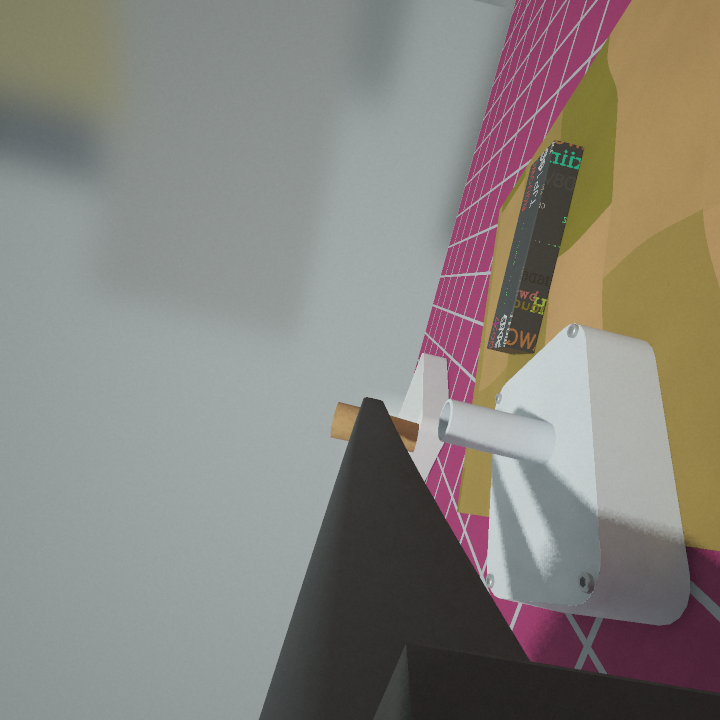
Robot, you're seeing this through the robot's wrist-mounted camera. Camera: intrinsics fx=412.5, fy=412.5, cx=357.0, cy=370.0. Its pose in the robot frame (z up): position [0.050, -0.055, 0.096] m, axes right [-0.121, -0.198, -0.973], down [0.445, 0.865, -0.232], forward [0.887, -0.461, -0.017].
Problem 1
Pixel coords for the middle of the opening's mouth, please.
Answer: (444, 419)
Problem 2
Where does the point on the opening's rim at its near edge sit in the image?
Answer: (449, 420)
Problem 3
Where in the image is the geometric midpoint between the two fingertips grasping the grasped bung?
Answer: (367, 420)
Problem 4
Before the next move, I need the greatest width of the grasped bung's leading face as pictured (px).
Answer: 29
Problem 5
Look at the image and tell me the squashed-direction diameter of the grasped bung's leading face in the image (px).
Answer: 3
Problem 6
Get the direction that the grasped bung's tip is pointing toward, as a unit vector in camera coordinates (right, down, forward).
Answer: [0.97, 0.21, -0.08]
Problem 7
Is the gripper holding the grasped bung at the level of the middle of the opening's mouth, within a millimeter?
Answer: No
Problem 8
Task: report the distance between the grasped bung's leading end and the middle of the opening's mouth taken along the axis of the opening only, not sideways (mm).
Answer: 8.0
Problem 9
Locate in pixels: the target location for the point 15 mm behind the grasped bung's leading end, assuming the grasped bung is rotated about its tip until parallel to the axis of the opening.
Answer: (374, 428)
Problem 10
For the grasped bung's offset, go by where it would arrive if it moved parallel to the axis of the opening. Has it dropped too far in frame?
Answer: Yes
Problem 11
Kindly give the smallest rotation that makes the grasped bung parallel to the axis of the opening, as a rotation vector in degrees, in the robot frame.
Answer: [-1, -5, 0]
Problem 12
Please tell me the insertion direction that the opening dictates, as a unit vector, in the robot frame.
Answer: [0.00, 0.00, -1.00]
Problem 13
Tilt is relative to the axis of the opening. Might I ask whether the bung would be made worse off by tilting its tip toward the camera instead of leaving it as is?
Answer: Yes
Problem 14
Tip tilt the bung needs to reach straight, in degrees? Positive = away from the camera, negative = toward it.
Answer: +6°
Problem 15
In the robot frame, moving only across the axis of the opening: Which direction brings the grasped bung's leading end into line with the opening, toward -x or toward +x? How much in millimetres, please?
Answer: 4.7 mm -x
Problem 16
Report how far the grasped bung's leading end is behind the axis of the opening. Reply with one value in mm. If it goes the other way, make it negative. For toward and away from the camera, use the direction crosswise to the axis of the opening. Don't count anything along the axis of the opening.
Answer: 1.7
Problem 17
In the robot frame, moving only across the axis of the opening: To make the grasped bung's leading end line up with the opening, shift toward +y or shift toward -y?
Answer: -y
